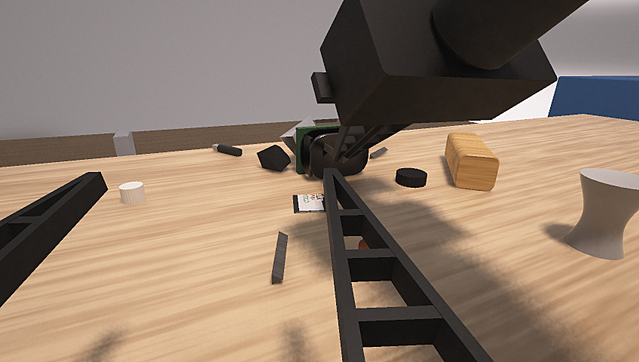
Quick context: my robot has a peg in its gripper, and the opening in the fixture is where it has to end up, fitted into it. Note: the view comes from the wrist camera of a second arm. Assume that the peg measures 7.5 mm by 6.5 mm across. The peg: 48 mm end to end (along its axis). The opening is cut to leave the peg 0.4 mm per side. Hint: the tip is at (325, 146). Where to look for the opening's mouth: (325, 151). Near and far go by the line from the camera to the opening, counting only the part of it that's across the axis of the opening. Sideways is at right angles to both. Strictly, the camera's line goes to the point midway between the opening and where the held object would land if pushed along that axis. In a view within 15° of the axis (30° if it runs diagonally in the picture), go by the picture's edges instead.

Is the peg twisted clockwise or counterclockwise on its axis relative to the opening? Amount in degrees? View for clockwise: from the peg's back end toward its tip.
Hard to tell from this view: somewhere between 18° clockwise and 20° counterclockwise. I'd look again from closer, or from another side.
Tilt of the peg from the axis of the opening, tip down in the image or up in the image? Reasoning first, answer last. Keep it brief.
Tip at (325, 146)
30 mm back along its center line: (337, 154)
If it were straight, that would be at (339, 154)
The difference has a component of 1.5 px down in the image
At about 1.06 px/mm, that's 1.5 / 1.06 = 1.4 mm
Its back end leans asin(1.4 / 30) = 3° that way, so its tip points up in the image
So: Up
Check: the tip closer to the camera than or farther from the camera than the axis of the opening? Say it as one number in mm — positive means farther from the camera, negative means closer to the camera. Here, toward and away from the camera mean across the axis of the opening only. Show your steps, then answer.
Tip at (325, 146), opening at (325, 151)
Gap along the axis ≈ 1.5 mm
Pushed straight in, it lands at (325, 145)
Its miss has a component of 3.1 px closer to the camera
Scale that way ≈ 0.83 px/mm
Offset = 3.1 / 0.83 = 3.7 mm
So: -3.7
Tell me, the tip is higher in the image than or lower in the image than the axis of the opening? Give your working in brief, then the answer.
Tip at (325, 146), opening at (325, 151)
Gap along the axis ≈ 1.5 mm
Pushed straight in, it lands at (325, 145)
Its miss has a component of 5.2 px up in the image
Scale that way ≈ 0.96 px/mm
Offset = 5.2 / 0.96 = 5.4 mm
So: Higher
